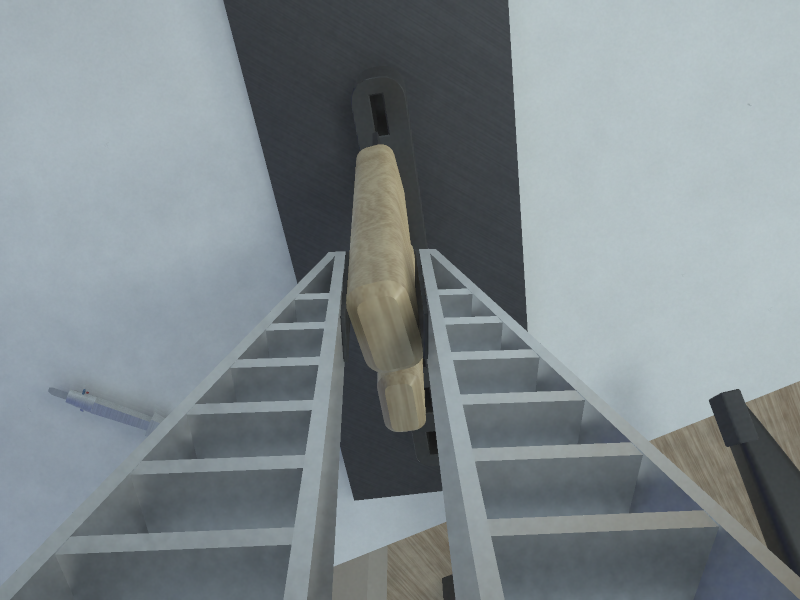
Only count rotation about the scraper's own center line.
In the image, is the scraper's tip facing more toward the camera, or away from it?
Away

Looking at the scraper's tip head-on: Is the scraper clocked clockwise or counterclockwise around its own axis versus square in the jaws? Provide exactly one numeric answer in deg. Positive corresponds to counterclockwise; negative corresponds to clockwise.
-14
